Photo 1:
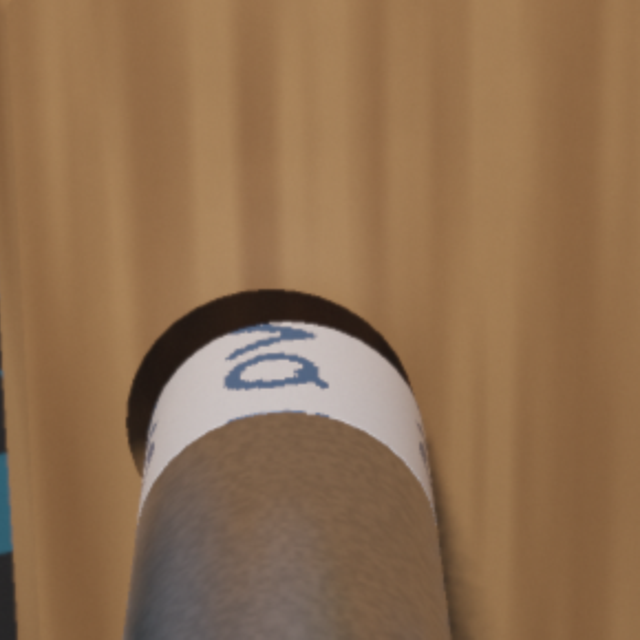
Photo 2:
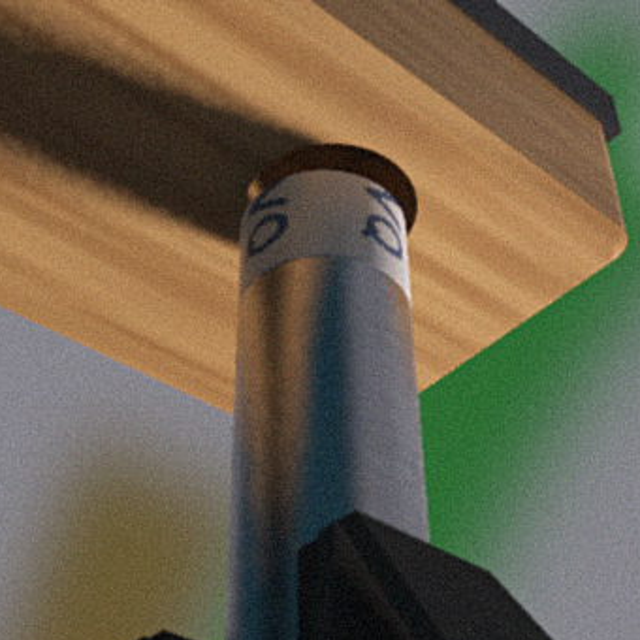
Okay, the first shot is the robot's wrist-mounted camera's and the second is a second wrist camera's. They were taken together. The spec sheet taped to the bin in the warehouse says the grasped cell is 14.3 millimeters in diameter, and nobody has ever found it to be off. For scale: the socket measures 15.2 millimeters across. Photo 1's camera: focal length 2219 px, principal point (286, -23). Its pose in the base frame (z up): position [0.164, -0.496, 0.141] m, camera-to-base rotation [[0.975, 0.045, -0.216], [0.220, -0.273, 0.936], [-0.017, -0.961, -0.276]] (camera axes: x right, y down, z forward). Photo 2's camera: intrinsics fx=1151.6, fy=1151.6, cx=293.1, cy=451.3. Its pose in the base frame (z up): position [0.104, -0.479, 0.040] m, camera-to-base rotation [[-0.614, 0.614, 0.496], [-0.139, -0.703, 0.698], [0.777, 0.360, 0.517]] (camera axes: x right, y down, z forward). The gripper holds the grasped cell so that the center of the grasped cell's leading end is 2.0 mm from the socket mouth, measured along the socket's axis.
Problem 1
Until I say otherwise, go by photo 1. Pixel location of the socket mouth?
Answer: (271, 422)
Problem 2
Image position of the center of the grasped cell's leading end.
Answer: (286, 446)
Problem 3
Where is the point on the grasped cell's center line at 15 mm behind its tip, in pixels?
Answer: (286, 606)
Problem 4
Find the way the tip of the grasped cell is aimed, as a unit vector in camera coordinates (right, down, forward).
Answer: [0.00, -0.28, 0.96]
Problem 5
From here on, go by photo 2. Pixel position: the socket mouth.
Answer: (331, 211)
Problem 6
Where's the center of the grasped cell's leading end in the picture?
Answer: (322, 230)
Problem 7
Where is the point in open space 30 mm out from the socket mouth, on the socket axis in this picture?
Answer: (338, 500)
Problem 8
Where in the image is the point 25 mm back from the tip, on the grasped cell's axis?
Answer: (327, 468)
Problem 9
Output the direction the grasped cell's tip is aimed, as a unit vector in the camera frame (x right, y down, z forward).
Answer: [0.00, -0.82, 0.57]
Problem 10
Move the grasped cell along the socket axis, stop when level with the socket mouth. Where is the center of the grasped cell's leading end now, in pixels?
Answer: (322, 214)
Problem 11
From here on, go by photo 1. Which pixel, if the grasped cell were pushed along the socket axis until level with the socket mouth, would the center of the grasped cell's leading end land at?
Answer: (286, 428)
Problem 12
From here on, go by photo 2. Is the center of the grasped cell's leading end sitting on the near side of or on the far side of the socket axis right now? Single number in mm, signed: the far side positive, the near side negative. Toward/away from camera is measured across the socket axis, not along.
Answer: 0
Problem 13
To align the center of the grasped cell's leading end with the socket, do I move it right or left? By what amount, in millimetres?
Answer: right, 1 mm
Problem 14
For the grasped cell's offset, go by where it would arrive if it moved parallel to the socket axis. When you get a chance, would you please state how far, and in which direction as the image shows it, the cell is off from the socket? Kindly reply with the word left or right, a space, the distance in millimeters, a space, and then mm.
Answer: left 1 mm
